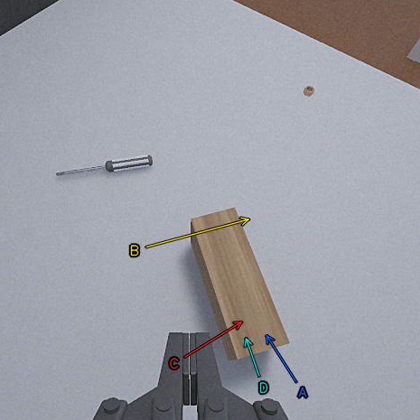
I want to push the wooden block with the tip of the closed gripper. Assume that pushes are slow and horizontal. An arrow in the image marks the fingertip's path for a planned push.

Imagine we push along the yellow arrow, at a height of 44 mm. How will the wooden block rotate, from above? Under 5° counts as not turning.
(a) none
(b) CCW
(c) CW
c

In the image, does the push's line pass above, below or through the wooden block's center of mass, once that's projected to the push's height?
Above it

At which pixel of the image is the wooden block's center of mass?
(231, 284)

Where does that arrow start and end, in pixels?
From (146, 247) to (248, 219)
